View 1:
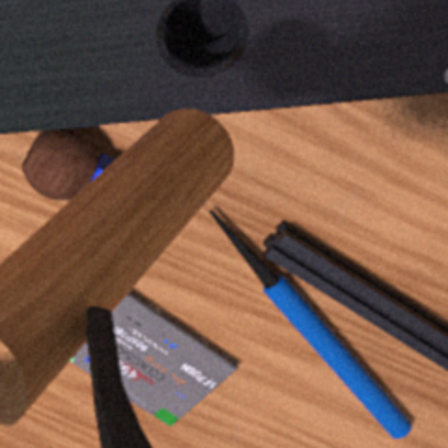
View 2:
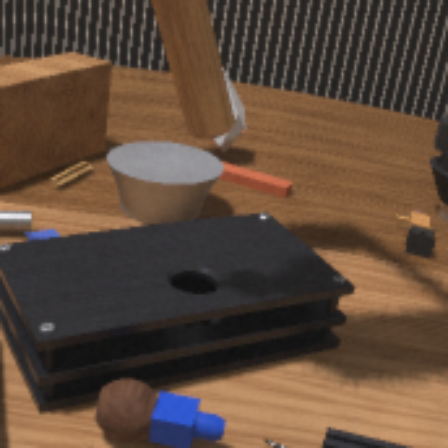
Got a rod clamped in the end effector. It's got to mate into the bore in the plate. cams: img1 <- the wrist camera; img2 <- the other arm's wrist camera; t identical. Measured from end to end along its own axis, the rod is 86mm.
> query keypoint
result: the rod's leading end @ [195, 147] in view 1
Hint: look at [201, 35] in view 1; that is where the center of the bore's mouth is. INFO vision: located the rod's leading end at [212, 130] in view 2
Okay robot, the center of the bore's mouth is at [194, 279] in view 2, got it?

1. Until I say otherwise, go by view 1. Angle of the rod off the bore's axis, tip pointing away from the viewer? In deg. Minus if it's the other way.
3

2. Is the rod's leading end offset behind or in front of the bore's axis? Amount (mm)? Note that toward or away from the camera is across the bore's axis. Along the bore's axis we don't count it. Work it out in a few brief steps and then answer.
View 1: tip at [195, 147], bore at [201, 35]
View 2: tip at [212, 130], bore at [194, 279]
Let g be the gap along the axis, d the offset away from view 1's camera, and s the offset to the right in view 1
s ≈ -1.8 mm
In view 1 it looks 22.1 mm out along the axis: 0.33 g + 0.94 d + 0.01 s = 22.1
In view 2 it looks 55.2 mm out along the axis: 0.87 g - 0.44 d + 0.23 s = 55.2
Solving: g = 64.4 mm, d = 0.9 mm
So: Behind, 0.9 mm

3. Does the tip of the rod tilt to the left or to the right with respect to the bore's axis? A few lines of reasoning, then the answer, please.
Tip at [195, 147]
50 mm back along its center line: [84, 260]
If it were straight, that would be at [196, 283]
The difference has a component of 112.3 px to the left
At about 6.22 px/mm, that's 112.3 / 6.22 = 18.1 mm
Its back end leans asin(18.1 / 50) = 21° that way, so its tip points to the right
So: Right

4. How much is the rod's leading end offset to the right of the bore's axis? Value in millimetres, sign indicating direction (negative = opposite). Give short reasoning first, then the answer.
Tip at [195, 147], bore at [201, 35]
Gap along the axis ≈ 64.5 mm
Pushed straight in, it lands at [194, 39]
Its miss has a component of 7.2 px to the left
Scale that way ≈ 3.94 px/mm
Offset = 7.2 / 3.94 = 1.8 mm
So: -1.8
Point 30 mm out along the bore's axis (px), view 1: [202, 78]
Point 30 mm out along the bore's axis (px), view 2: [203, 213]
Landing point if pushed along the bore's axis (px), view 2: [191, 280]

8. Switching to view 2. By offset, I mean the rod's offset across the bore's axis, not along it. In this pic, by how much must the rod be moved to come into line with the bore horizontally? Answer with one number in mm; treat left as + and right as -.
-1.2 mm

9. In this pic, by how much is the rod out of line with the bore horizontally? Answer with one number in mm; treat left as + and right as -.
+1.2 mm
